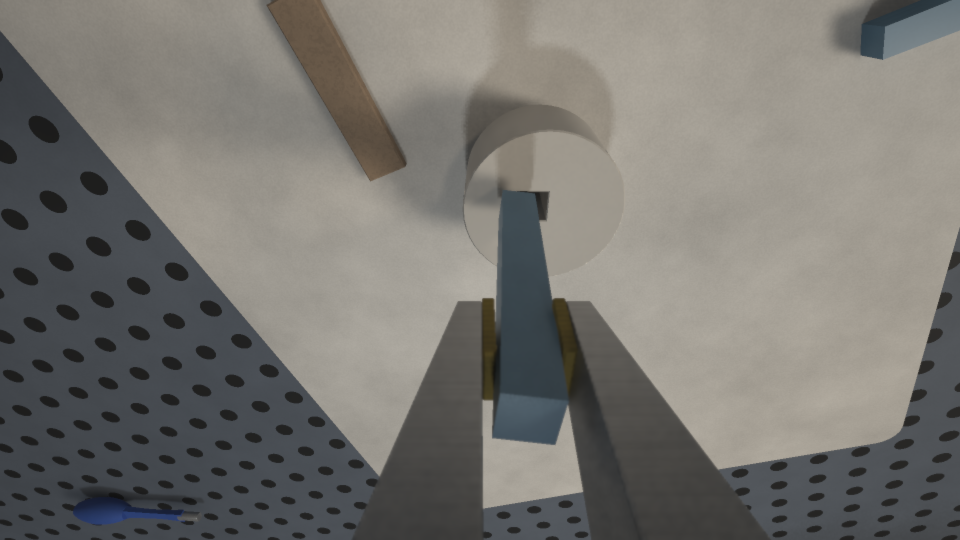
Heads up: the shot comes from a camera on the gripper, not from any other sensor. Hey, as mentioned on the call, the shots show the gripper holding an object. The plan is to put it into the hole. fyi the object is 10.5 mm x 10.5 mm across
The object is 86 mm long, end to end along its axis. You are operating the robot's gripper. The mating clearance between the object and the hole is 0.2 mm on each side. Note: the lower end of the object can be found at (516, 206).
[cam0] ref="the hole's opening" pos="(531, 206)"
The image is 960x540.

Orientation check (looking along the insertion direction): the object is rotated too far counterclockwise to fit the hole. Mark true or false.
False
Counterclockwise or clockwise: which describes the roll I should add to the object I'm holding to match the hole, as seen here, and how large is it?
Counterclockwise, 6°.
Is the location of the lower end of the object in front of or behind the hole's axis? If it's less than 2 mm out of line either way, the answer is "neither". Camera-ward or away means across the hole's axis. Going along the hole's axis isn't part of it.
in front
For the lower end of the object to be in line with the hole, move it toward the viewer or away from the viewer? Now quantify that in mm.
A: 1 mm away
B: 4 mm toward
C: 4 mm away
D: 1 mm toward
C
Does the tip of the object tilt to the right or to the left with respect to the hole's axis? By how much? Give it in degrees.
right, 1°
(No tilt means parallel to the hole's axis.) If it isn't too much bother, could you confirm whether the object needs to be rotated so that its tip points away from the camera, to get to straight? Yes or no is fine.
No
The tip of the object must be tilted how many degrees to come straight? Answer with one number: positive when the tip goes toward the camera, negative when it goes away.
+3°
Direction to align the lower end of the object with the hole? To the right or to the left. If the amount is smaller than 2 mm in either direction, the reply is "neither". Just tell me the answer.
right
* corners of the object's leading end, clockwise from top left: (502, 189), (534, 193), (529, 222), (498, 219)
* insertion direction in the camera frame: [0.02, -0.56, 0.83]
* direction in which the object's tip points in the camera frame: [0.05, -0.51, 0.86]
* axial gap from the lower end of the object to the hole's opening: 7 mm
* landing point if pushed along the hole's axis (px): (515, 197)
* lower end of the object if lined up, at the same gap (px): (533, 216)
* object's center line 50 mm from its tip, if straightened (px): (527, 299)
